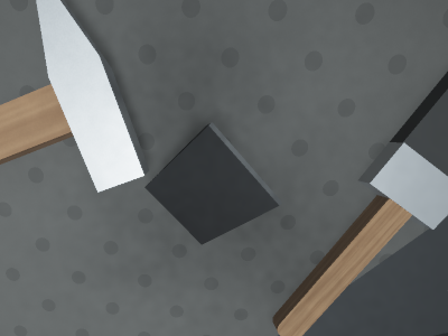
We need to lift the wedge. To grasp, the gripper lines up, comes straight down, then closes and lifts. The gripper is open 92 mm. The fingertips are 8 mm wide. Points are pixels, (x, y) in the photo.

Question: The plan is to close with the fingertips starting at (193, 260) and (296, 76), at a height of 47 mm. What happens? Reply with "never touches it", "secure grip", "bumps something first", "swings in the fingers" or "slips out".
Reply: never touches it
